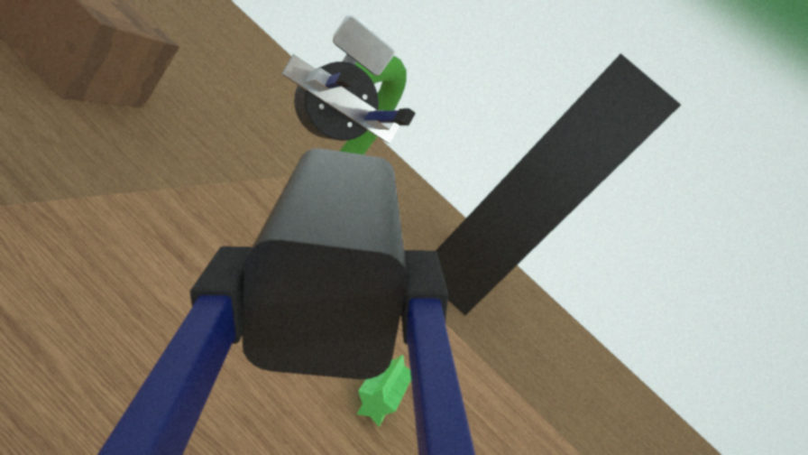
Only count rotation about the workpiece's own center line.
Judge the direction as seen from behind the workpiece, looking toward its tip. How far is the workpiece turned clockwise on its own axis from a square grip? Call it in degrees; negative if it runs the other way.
7

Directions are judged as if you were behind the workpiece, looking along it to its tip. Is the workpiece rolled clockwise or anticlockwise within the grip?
clockwise

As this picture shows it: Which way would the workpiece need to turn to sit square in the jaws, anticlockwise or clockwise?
anticlockwise

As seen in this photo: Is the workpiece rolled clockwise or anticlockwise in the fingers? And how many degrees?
7° clockwise
